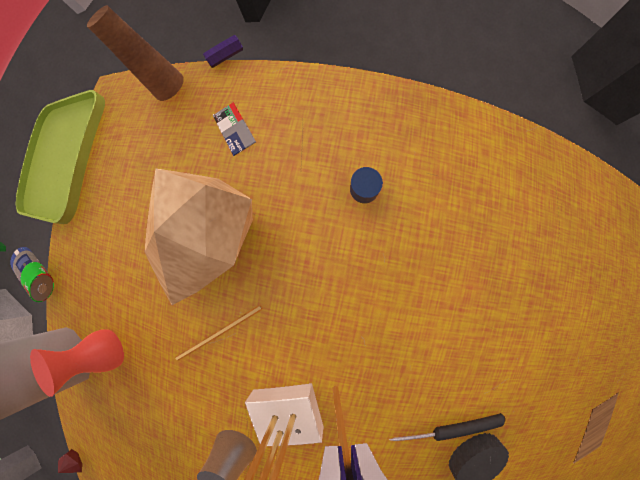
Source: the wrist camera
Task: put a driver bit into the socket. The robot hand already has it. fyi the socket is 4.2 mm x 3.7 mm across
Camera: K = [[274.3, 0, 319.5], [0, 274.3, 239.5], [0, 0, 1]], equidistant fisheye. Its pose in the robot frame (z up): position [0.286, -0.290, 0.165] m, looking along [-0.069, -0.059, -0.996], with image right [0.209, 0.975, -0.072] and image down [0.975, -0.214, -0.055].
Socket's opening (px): [297, 431]
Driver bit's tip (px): [335, 388]
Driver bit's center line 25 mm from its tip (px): [338, 410]
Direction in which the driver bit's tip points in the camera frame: [-0.01, 0.08, 1.00]
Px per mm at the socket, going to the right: 1.6
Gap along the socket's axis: 1.7 mm
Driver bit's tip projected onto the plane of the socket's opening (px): [335, 386]
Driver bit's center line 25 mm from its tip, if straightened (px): [334, 410]

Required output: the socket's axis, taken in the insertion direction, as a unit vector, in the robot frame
[0.00, 0.00, -1.00]

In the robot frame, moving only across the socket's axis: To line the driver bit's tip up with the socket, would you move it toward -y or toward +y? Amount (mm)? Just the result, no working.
29.3 mm -y

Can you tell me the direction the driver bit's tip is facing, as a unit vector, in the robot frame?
[0.00, -0.08, -1.00]

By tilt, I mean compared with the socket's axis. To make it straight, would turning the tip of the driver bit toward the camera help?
Yes

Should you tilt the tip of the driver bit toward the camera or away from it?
toward

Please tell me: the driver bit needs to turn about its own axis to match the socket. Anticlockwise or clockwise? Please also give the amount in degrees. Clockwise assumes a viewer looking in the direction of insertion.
Can't tell exactly from this view: probably between 18° clockwise and 37° anticlockwise. I'd look again from closer, or from another side.

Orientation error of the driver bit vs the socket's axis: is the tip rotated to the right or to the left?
Left

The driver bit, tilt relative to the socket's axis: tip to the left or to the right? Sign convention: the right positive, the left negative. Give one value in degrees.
-4

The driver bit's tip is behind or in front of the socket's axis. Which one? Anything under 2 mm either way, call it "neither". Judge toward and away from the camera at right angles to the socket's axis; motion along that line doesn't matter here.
In front

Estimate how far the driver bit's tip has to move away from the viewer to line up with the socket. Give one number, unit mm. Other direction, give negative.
37.6

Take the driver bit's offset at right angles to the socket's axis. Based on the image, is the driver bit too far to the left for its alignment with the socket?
No

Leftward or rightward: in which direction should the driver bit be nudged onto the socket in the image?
Leftward
